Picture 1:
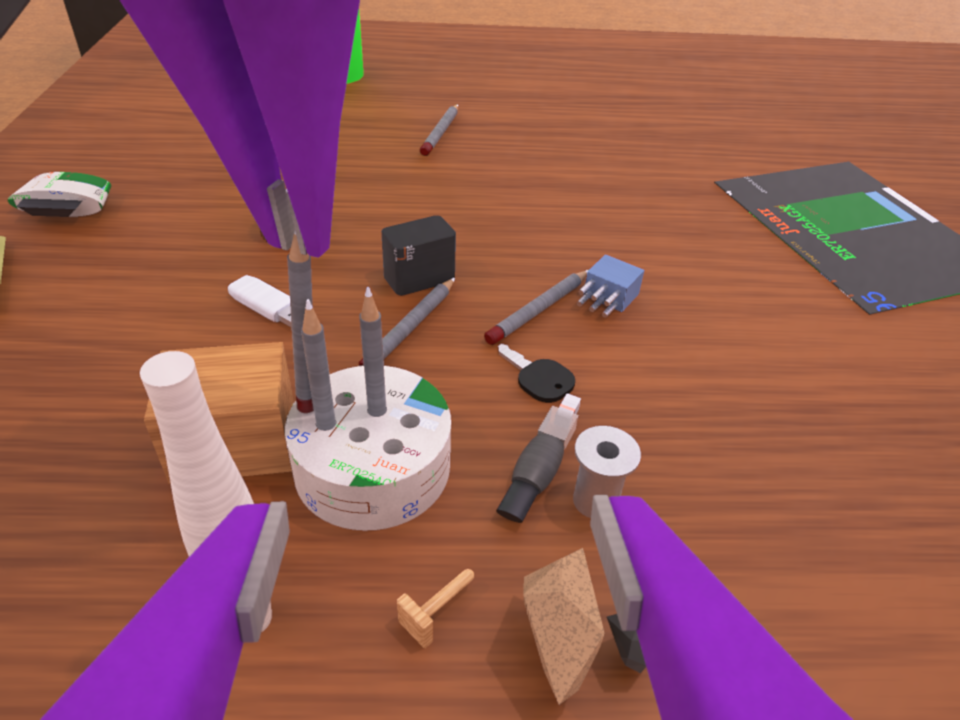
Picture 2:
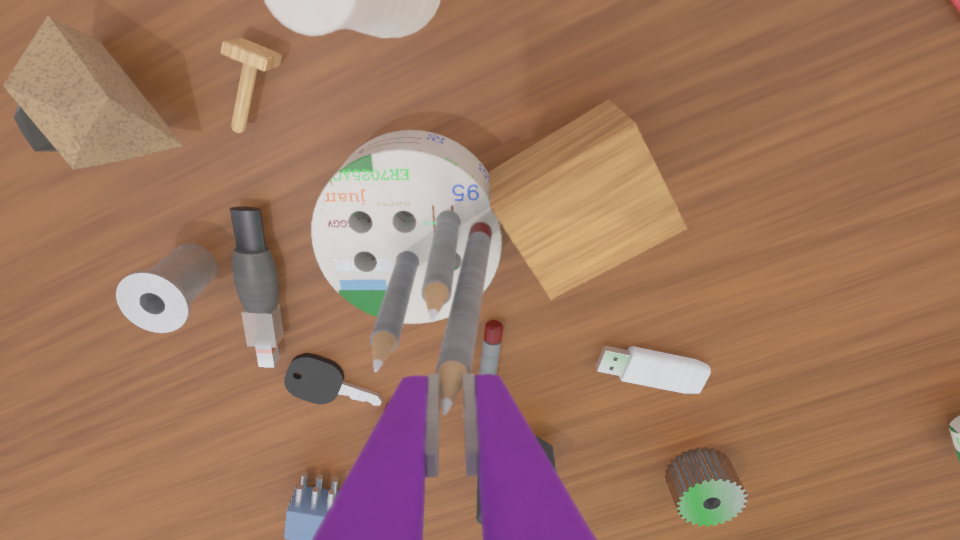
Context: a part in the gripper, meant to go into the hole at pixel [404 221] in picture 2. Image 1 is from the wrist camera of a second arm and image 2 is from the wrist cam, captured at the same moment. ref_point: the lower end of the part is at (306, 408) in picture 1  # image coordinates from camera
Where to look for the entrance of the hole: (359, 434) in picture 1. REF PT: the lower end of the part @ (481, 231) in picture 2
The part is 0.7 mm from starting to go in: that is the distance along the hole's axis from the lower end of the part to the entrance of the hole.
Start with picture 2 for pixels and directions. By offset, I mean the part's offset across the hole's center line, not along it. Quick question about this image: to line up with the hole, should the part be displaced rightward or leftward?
It should be displaced leftward.
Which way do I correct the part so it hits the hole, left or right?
left
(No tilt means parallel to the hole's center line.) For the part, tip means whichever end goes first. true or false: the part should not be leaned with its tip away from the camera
false
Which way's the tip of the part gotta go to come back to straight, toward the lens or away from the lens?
Away
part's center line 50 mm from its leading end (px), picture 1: (301, 315)
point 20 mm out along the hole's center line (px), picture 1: (355, 400)
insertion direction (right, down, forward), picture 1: [-0.04, 0.74, 0.67]
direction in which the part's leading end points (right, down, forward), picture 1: [-0.13, 0.74, 0.66]
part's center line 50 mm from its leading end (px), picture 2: (465, 309)
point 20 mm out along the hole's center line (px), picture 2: (395, 245)
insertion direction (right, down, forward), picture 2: [0.01, -0.46, 0.89]
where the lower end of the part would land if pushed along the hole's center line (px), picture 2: (481, 230)
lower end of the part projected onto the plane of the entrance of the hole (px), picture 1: (306, 409)
